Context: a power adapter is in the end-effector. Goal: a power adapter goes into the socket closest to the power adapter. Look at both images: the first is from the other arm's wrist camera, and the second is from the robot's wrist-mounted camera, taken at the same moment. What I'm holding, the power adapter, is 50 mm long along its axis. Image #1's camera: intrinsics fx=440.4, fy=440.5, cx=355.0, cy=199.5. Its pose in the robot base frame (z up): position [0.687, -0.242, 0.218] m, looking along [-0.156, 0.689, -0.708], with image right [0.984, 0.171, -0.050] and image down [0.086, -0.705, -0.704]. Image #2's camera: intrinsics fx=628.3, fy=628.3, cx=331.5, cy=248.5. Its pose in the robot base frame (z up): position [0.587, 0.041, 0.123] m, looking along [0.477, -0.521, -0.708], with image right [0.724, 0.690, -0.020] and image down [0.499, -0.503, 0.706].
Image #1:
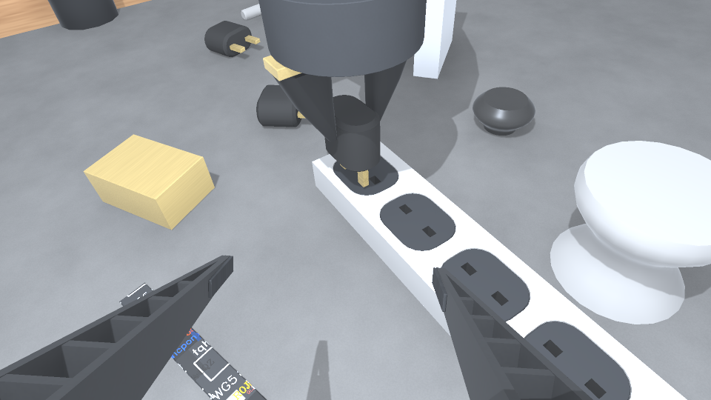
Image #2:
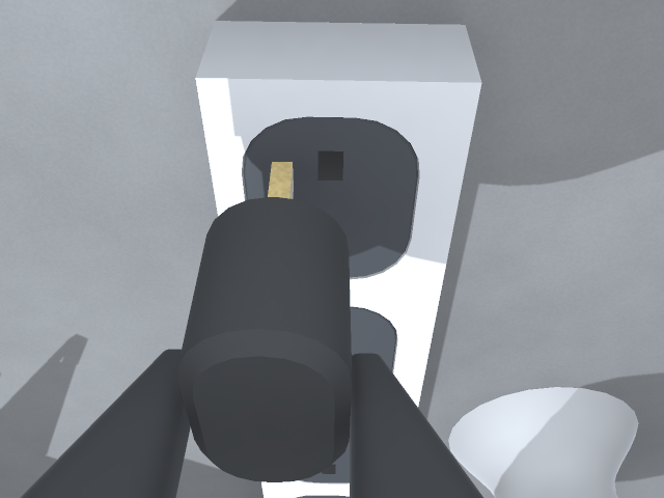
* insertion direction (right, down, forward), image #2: [0.02, -0.71, 0.71]
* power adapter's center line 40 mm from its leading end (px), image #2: x=271, y=375
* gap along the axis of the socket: 2.0 mm

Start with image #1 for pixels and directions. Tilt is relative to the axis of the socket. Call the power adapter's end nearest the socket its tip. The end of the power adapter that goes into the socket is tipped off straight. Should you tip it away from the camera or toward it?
away
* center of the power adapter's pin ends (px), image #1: x=354, y=175
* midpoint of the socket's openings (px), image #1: x=365, y=171

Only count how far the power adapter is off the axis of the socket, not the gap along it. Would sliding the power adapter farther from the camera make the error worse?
No

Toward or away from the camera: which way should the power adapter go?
Away from the camera
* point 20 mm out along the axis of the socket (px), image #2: x=328, y=277
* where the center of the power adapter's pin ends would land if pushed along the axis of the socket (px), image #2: x=286, y=209
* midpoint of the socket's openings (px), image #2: x=330, y=207
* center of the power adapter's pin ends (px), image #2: x=285, y=215
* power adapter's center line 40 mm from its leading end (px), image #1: x=350, y=123
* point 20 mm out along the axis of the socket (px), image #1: x=364, y=147
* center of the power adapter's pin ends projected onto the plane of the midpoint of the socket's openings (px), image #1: x=354, y=177
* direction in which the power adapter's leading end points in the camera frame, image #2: [0.00, -0.69, 0.72]

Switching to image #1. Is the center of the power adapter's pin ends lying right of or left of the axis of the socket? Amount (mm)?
left, 7.6 mm

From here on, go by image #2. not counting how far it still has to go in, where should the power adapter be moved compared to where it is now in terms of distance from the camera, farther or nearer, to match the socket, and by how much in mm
nearer, 1.4 mm

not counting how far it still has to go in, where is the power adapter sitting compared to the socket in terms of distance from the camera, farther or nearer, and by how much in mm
farther, 1.4 mm
